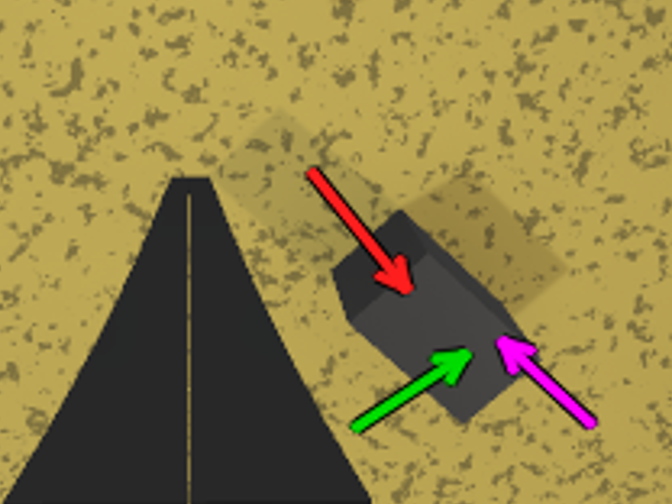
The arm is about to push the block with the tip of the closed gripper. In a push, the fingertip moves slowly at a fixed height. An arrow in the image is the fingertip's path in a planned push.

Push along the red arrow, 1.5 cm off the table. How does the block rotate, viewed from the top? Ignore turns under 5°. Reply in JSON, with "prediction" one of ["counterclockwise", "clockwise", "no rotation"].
{"prediction": "no rotation"}
